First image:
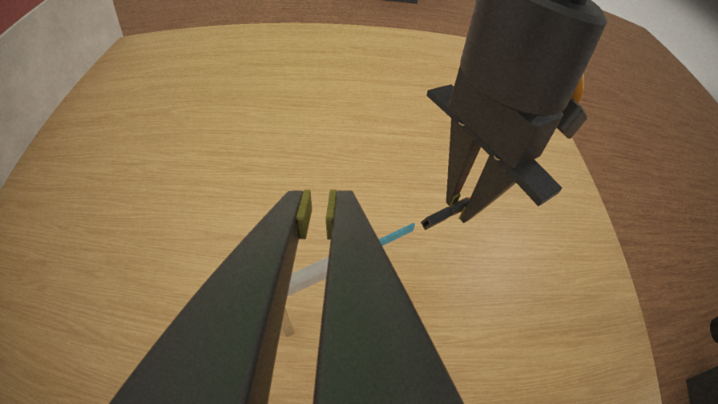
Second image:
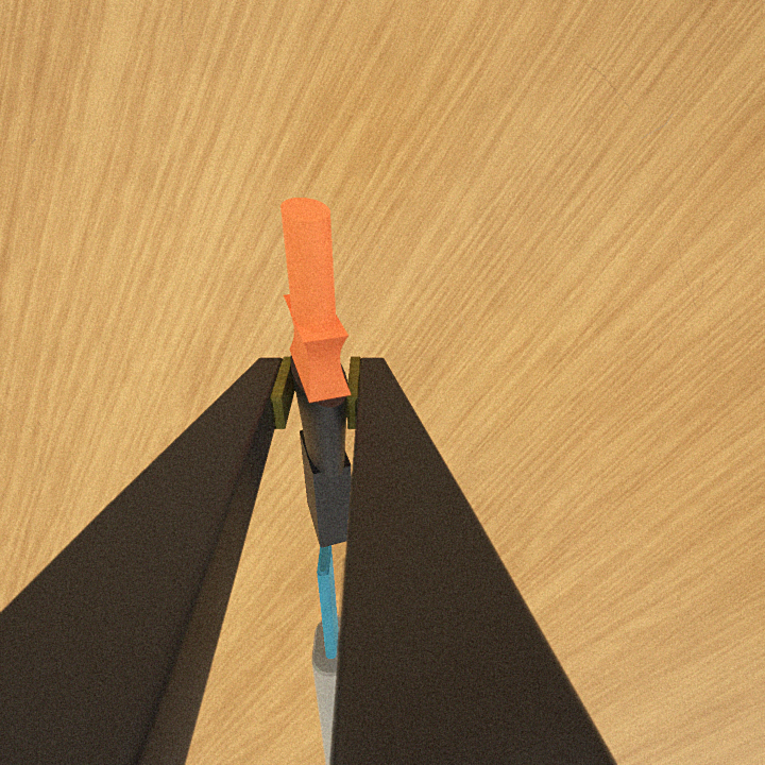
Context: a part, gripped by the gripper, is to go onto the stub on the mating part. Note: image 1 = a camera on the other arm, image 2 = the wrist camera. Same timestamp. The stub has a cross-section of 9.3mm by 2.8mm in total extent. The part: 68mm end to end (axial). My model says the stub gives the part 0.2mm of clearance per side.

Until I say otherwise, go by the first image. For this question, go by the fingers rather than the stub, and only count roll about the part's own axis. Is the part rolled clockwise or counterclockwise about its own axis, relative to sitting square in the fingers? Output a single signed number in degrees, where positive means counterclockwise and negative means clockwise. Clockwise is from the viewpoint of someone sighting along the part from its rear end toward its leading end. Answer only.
18
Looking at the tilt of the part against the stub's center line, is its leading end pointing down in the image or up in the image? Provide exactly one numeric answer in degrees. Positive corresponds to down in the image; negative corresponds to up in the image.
0
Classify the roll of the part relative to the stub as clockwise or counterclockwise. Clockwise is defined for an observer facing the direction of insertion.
Counterclockwise
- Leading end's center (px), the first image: (425, 223)
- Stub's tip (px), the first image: (413, 226)
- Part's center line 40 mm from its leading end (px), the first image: (464, 204)
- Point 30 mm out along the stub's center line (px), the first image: (444, 211)
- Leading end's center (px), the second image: (330, 520)
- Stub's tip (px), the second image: (324, 557)
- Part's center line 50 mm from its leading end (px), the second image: (313, 315)
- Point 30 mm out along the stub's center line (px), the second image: (315, 458)
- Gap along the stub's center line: 11 mm
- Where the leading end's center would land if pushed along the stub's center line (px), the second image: (332, 552)
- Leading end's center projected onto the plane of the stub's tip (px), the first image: (414, 229)
